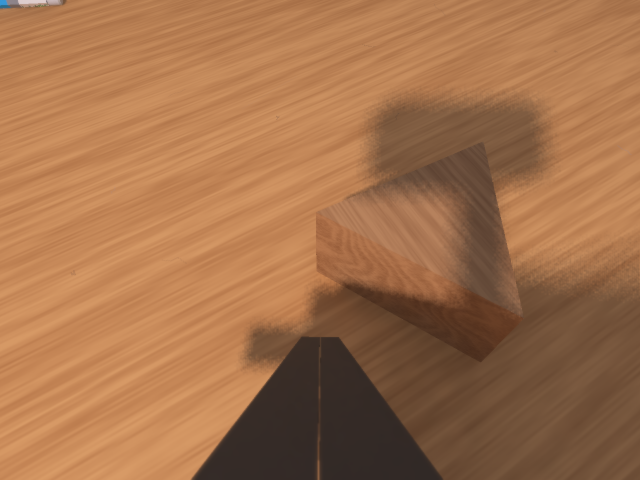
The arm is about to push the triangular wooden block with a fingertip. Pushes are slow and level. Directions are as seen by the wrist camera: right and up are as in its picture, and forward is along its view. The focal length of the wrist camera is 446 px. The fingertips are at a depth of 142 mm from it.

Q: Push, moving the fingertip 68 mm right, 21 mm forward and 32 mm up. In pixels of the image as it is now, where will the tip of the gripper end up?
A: (506, 254)

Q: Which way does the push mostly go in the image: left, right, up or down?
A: right

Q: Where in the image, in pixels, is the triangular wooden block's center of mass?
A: (426, 248)

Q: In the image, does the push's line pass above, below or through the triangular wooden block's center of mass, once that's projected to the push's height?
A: Below it

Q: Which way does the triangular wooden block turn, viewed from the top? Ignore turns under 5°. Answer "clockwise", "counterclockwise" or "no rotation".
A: counterclockwise

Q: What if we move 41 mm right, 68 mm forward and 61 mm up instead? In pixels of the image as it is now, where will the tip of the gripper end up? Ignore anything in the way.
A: (406, 188)

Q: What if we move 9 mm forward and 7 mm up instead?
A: (319, 328)

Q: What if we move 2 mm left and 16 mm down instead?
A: (315, 407)

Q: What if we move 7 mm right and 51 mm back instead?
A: (354, 421)

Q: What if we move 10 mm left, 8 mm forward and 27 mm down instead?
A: (291, 430)
